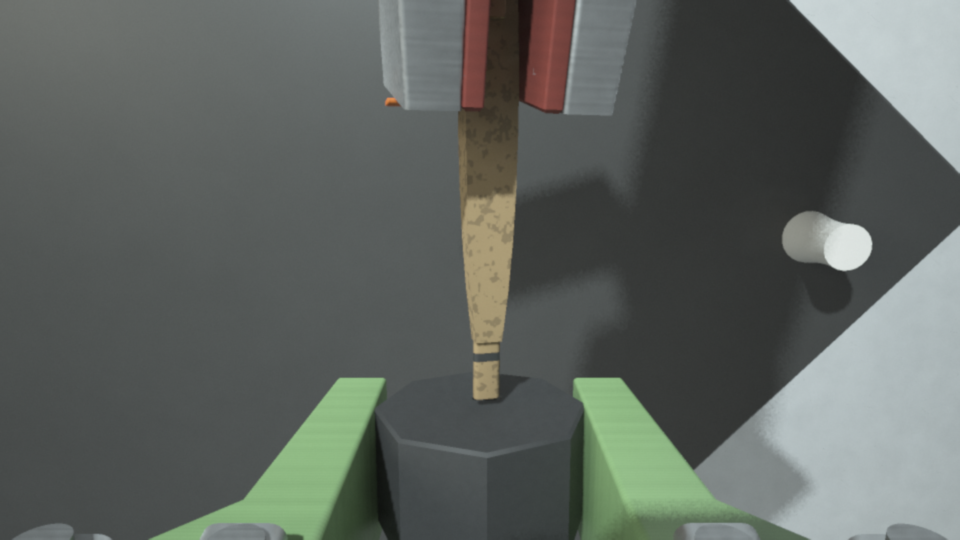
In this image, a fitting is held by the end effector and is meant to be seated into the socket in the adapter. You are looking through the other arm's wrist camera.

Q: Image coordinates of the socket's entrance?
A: [486, 397]
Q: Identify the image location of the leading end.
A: [486, 397]
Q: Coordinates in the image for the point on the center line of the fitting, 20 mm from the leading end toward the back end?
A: [487, 246]
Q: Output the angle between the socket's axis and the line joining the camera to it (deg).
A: 68.7
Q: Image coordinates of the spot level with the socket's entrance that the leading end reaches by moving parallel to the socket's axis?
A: [486, 405]
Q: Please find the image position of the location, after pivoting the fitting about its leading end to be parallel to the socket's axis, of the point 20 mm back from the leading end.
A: [486, 246]
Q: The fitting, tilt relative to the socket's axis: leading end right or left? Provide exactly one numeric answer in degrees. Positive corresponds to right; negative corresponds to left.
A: -0.3
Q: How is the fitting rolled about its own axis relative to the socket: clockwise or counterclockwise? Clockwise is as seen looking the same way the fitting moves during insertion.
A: Counterclockwise
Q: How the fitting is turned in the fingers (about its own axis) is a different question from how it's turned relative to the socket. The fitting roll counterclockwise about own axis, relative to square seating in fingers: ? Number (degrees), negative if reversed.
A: 0.0
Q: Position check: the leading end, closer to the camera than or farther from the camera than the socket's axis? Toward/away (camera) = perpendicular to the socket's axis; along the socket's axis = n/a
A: Closer
